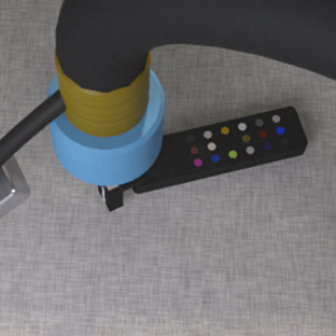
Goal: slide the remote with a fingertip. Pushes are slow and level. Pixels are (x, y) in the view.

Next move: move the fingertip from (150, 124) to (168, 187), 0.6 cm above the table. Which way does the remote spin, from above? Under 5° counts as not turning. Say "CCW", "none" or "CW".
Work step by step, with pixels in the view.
In the view, it goes mostly down.
The center of mass is at (215, 149).
The push's line passes left of the center of mass.
Pushing down, left of the center of mass, turns it counterclockwise.
Answer: CCW
